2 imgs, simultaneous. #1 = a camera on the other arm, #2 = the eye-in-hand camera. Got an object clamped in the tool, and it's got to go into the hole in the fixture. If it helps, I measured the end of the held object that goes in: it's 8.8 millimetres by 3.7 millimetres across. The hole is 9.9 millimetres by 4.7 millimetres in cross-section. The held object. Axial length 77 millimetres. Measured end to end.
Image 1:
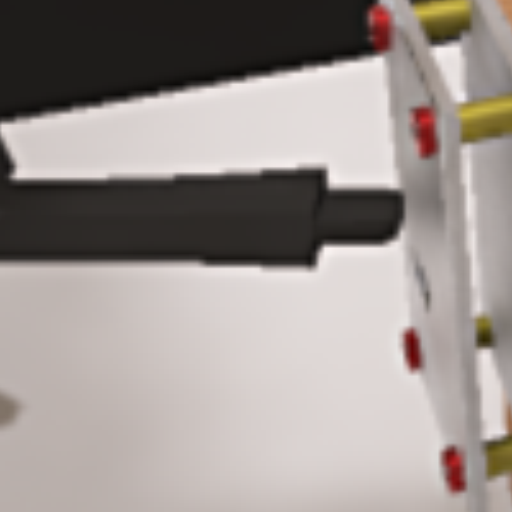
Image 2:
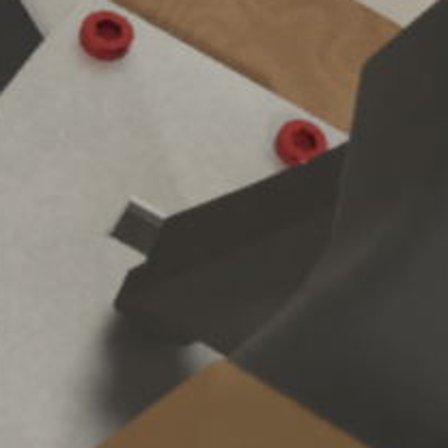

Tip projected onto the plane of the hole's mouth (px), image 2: (144, 318)
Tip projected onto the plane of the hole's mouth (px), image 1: (411, 213)
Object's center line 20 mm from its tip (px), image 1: (244, 217)
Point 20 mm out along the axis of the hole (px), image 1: (264, 315)
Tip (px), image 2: (147, 312)
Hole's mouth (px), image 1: (420, 277)
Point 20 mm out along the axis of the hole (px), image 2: (212, 139)
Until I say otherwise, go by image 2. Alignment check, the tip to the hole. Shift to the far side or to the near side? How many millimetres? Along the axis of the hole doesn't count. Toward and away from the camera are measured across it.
9 mm to the far side
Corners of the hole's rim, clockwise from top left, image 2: (131, 198), (212, 243), (193, 278), (109, 232)
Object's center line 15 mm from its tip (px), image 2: (226, 277)
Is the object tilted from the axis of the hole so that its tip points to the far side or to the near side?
Far side
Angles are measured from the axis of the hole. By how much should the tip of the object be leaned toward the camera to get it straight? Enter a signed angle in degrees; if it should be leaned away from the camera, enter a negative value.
3°
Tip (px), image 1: (401, 216)
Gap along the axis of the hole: 1 mm
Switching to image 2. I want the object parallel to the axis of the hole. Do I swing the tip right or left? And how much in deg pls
18° right
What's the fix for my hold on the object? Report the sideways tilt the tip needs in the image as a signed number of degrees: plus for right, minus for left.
18°
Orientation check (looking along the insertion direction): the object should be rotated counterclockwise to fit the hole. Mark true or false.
False
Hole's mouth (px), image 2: (162, 238)
